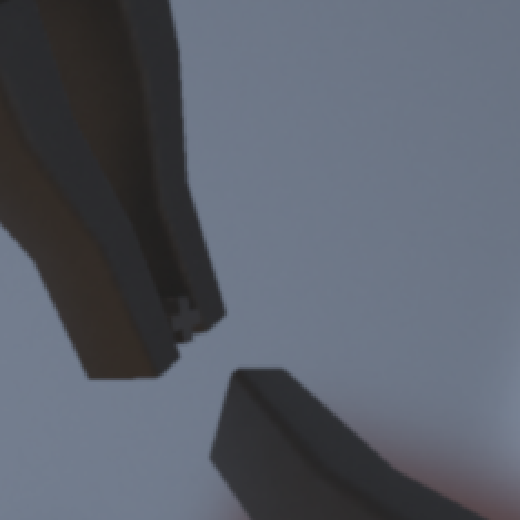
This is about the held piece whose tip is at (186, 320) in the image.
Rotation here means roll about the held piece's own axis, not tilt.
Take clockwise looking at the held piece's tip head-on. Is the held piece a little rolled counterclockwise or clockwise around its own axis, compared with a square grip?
clockwise
